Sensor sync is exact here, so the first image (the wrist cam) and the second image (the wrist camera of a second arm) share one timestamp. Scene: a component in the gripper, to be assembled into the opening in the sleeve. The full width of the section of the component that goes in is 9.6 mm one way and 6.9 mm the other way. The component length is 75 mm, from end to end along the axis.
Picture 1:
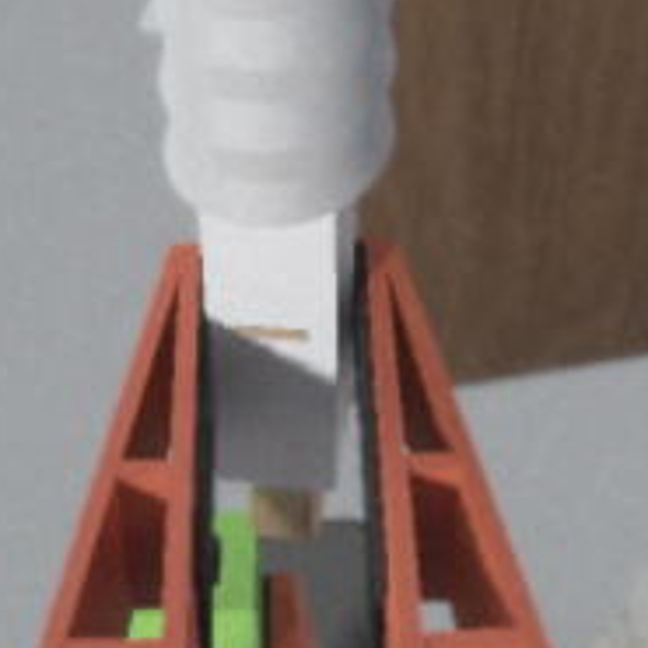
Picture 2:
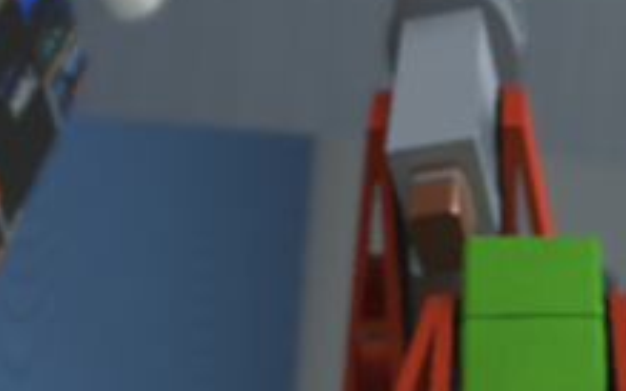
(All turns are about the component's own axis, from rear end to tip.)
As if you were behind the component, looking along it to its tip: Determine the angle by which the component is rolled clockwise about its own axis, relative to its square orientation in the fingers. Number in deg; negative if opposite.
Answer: 9
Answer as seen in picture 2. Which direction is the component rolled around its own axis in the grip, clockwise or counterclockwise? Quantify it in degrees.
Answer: counterclockwise, 9°
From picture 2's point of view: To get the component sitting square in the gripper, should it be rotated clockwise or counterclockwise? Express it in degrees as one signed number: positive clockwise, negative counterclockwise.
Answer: 9
